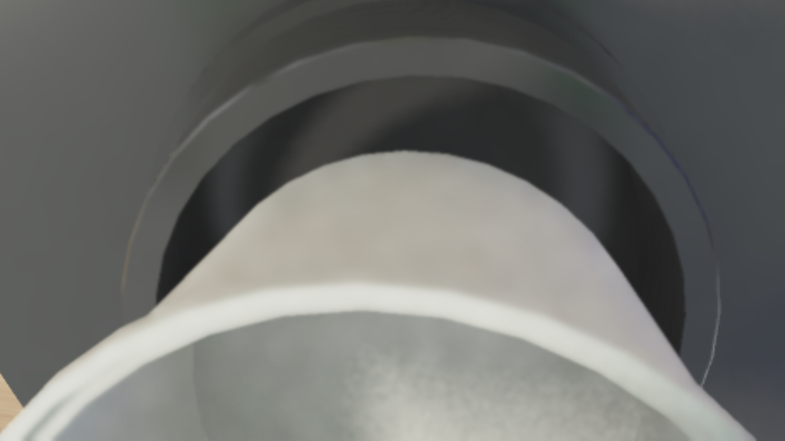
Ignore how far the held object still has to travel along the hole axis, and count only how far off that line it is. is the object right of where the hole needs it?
no

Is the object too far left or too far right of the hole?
left

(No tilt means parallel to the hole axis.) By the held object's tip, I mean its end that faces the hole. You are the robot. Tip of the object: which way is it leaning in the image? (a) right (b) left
a

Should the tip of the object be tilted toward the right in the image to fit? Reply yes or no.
no

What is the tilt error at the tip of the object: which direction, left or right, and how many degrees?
Right, 4.9°

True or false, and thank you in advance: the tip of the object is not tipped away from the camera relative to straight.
False

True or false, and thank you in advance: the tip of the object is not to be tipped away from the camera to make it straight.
True

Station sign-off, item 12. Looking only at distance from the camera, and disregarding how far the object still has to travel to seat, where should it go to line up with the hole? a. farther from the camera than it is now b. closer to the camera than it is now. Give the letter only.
b
